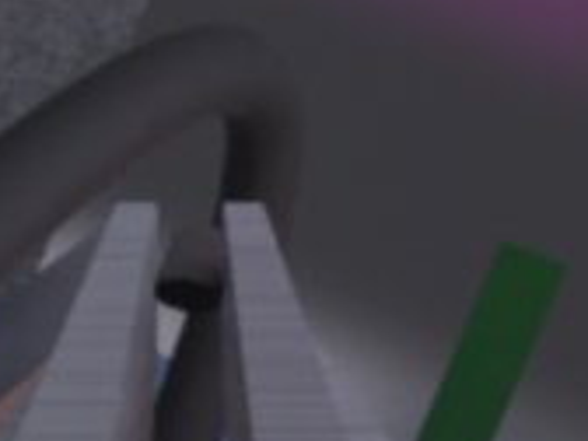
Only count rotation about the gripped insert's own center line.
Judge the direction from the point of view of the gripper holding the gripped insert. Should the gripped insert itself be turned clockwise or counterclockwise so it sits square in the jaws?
counterclockwise

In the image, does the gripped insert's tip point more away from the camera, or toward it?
away

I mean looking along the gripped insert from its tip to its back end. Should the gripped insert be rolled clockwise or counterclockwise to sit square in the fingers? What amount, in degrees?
10.1 degrees clockwise
